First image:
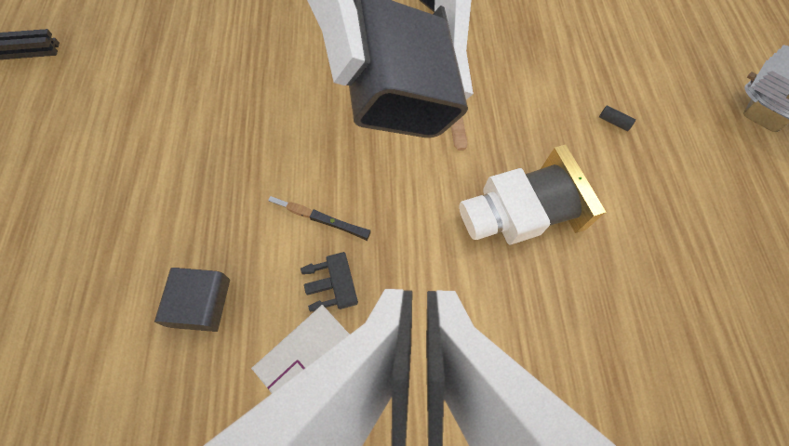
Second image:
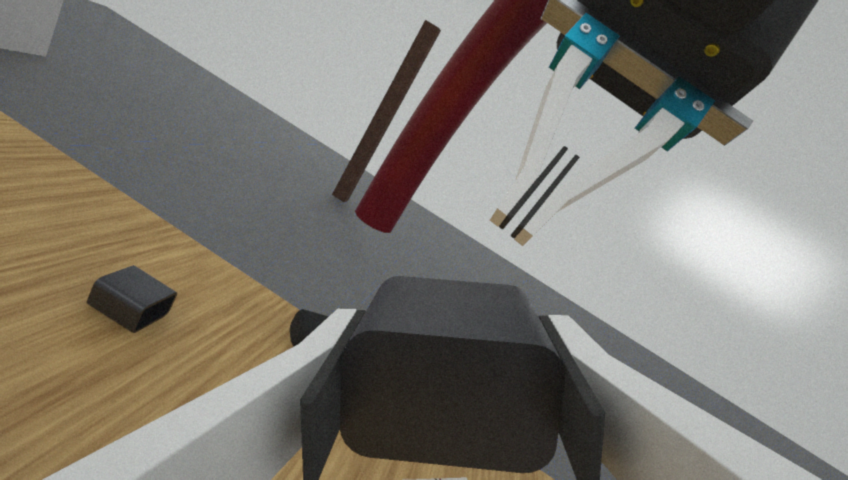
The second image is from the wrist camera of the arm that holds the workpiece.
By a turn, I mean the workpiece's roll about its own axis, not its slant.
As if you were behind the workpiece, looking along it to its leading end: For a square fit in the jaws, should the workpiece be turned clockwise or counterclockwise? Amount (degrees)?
counterclockwise, 3.3 degrees
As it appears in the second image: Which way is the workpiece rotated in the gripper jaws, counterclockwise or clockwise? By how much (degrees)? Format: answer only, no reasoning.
clockwise, 3.3 degrees
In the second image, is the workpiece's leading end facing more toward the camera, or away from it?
away
